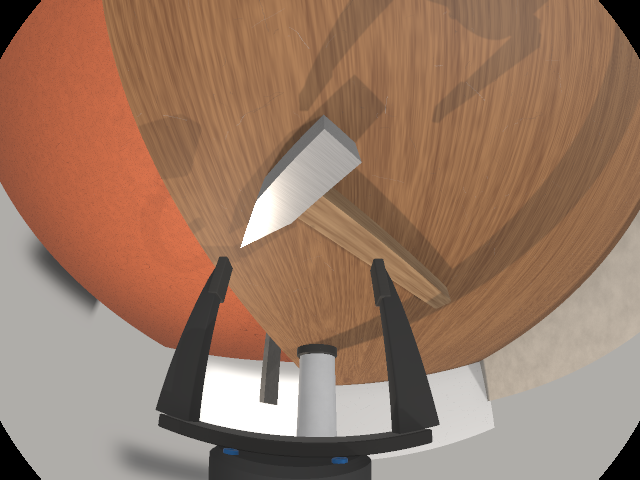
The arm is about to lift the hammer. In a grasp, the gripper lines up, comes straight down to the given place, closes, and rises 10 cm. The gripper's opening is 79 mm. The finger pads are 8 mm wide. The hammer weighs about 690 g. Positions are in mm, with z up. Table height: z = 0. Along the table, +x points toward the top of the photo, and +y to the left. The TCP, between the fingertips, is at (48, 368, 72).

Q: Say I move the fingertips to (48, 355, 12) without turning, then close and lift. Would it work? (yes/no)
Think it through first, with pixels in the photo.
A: Open fingertips: (268, 197) and (376, 198)
Their height above the table: 12 mm
Way in: a finger hits the hammer at (259, 218).
Answer: no
